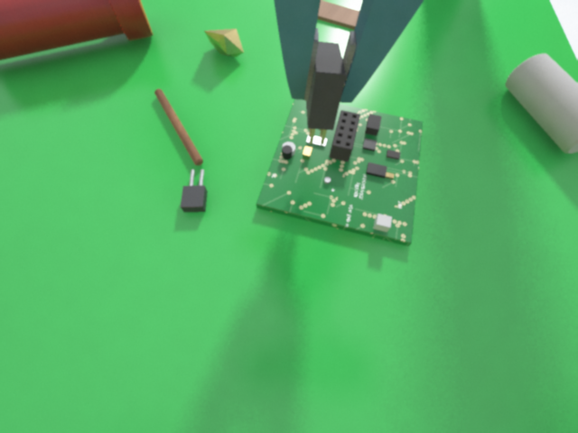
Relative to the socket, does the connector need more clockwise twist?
Yes.

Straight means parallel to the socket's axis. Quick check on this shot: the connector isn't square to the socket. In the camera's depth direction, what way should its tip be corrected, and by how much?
Away from the camera, 12°

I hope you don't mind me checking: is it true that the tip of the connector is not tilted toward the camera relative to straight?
No

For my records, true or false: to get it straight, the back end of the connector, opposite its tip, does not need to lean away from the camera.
True

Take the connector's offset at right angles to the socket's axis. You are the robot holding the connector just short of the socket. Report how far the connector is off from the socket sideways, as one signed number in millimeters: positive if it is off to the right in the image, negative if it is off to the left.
-15.3 mm

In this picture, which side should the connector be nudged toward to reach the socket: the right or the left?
It should be nudged toward the right.

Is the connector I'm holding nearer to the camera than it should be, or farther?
It's nearer than it should be.

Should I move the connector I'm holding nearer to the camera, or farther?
I should move it farther.

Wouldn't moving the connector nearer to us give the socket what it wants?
No
